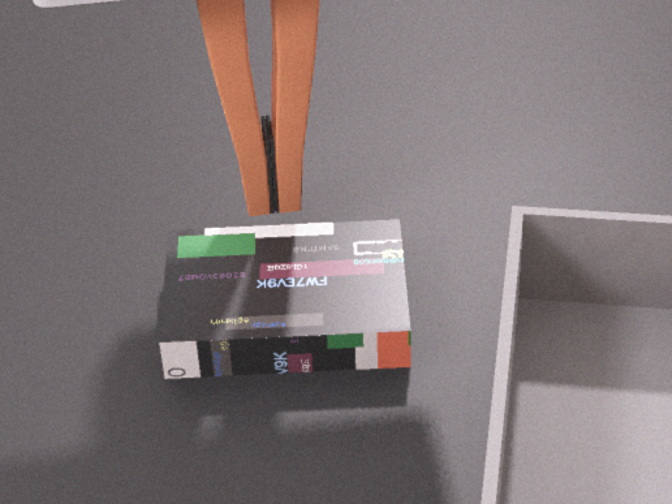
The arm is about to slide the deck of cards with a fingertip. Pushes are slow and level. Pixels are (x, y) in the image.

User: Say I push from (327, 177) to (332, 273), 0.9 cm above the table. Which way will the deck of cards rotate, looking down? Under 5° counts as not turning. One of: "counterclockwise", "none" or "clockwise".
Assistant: clockwise
